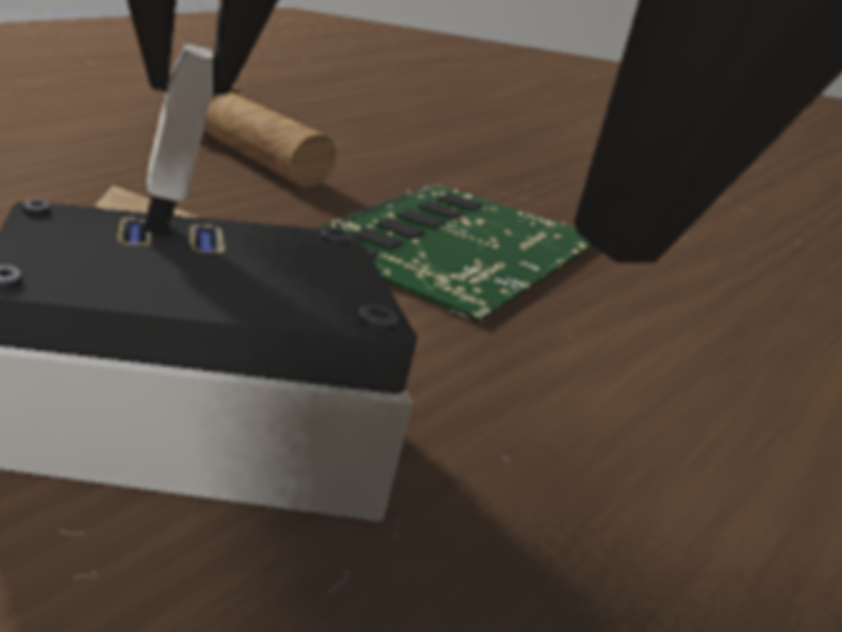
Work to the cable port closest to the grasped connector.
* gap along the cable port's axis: 1.6 mm
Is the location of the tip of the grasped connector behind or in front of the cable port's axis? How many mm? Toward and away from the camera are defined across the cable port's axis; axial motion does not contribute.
behind, 0.9 mm
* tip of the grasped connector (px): [157, 224]
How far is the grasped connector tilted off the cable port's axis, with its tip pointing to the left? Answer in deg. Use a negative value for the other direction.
7
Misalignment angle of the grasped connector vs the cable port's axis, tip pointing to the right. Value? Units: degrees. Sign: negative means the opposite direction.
-7
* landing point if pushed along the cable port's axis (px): [156, 231]
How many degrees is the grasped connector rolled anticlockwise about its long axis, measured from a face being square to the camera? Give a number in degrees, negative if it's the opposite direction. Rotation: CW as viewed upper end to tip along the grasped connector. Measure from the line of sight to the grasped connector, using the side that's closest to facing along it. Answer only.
4
